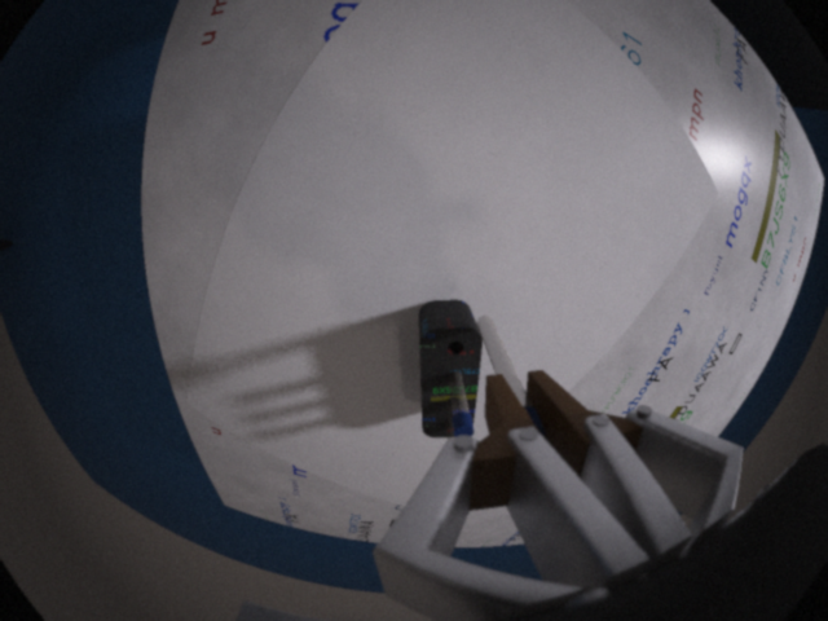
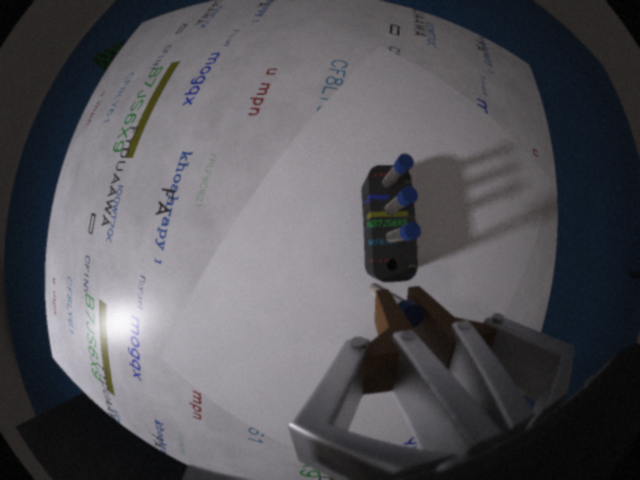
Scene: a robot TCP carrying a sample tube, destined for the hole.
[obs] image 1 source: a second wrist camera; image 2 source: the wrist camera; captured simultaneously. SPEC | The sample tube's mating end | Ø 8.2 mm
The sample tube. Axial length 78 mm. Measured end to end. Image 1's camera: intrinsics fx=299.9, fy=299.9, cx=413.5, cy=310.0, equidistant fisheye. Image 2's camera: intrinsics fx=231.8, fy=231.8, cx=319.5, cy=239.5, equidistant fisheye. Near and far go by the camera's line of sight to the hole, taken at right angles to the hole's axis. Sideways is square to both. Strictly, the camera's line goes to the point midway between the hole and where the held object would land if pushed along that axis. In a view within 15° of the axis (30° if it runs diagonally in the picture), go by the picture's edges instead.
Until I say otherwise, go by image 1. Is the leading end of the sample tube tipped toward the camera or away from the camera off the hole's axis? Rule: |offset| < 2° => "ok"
ok

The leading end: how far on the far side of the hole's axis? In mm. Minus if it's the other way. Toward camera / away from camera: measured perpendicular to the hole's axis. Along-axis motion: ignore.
-11.1

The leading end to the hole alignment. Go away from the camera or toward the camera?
Away
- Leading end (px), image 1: (484, 321)
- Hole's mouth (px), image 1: (455, 348)
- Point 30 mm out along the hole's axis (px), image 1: (463, 383)
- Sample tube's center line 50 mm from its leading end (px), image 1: (509, 382)
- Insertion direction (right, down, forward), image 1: [0.00, -0.44, 0.90]
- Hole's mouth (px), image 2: (392, 264)
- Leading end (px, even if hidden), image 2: (374, 288)
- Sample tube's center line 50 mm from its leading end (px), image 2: (393, 302)
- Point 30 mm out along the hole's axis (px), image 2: (406, 266)
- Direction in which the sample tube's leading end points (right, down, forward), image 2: [0.03, 0.06, 1.00]
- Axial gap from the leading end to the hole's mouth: 1.1 mm
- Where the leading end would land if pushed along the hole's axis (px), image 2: (373, 288)
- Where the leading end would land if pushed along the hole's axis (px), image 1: (483, 320)

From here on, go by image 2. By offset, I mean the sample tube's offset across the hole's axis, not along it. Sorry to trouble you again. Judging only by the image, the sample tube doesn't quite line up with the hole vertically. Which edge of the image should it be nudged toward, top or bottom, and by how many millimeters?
Top, 20.8 mm

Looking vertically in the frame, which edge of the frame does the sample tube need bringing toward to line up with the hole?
The top edge
